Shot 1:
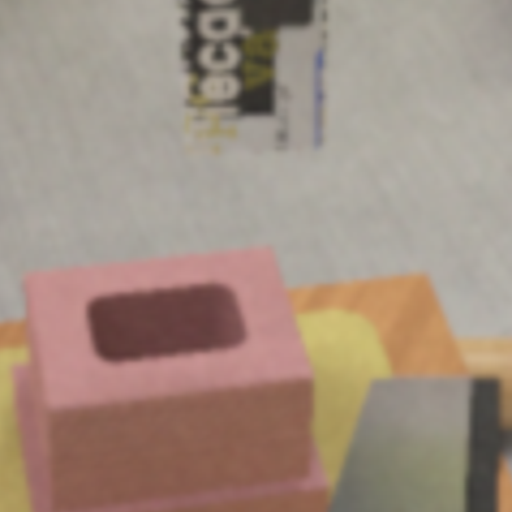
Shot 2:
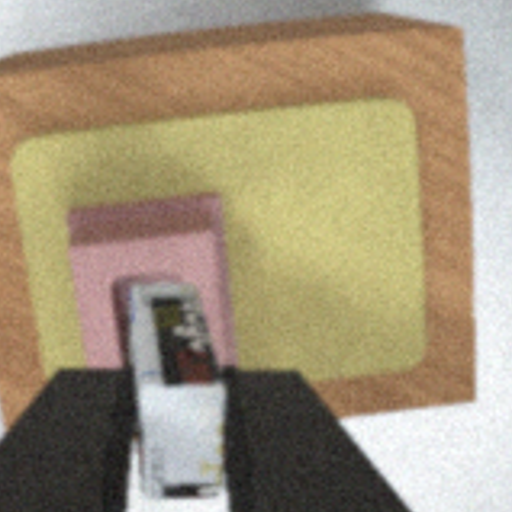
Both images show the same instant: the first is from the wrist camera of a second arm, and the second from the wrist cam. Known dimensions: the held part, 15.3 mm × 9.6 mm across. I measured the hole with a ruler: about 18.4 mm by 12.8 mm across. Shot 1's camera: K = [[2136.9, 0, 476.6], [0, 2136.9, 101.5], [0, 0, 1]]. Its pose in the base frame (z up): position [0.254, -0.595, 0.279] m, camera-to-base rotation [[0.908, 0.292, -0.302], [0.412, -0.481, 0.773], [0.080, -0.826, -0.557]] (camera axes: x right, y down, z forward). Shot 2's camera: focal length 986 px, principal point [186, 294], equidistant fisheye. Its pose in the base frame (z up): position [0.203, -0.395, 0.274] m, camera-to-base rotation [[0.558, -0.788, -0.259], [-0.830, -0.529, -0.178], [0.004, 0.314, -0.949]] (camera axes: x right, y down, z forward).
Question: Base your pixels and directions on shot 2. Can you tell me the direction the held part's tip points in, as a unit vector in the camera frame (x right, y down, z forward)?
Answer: [-0.08, -0.34, 0.93]
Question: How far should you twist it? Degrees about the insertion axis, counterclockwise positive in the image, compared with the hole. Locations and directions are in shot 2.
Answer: +7
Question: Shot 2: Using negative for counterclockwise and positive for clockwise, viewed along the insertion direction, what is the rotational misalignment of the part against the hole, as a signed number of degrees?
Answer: +7°
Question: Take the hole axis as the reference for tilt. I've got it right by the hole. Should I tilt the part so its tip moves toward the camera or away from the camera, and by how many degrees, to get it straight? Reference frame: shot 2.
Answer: Tip away from the camera, 2°
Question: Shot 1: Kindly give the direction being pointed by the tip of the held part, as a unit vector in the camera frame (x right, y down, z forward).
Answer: [-0.06, 0.78, 0.63]
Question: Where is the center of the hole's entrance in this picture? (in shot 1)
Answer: [166, 321]
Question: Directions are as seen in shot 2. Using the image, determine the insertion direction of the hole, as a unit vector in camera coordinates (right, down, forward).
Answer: [0.00, -0.31, 0.95]
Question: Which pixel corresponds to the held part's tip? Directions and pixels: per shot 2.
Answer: [164, 332]
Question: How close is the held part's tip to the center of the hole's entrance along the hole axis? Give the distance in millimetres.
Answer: 30.4 mm
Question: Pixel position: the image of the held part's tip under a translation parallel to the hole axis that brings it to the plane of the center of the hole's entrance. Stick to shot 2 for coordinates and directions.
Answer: [167, 271]
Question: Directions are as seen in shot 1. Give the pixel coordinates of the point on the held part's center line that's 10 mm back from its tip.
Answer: [252, 55]
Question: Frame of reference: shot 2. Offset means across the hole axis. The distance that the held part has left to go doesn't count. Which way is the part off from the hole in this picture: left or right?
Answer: right
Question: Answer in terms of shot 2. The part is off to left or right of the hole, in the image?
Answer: Right
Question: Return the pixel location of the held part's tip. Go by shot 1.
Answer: [252, 126]
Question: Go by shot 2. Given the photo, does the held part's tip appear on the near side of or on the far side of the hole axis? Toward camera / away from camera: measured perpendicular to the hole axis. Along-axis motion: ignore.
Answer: Near side
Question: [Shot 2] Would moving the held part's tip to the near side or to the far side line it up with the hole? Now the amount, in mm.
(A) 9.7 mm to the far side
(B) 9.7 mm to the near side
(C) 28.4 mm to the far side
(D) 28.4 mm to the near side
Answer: A
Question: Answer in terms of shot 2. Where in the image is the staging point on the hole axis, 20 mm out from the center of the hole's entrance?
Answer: [147, 366]
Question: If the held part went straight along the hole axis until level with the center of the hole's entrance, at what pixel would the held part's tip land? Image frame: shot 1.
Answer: [247, 333]
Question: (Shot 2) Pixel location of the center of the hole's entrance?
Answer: [151, 322]
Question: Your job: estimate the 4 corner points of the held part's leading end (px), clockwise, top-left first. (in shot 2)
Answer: [130, 283], [198, 282], [196, 379], [131, 381]
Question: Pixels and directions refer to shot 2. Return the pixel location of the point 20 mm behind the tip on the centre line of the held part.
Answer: [174, 392]
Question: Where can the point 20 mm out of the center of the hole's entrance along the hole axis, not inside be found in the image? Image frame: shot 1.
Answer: [166, 188]
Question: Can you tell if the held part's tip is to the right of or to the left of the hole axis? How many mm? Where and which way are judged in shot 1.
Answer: 9.7 mm right
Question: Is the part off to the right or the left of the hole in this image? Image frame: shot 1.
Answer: The right
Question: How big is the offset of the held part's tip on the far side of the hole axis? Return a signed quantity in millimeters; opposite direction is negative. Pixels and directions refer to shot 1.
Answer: -2.1
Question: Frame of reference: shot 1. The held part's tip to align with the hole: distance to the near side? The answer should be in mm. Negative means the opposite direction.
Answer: -2.1
